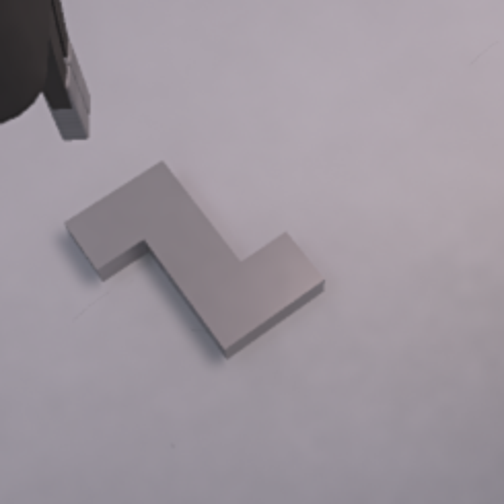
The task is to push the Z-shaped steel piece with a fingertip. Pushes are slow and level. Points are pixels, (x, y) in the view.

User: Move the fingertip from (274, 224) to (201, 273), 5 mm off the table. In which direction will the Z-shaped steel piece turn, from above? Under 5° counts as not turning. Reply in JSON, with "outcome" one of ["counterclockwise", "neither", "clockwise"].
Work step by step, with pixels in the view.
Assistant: In the view, it goes mostly left.
The center of mass is at (193, 256).
The push's line passes below the center of mass.
Pushing left, below the center of mass, turns it clockwise.
Answer: {"outcome": "clockwise"}
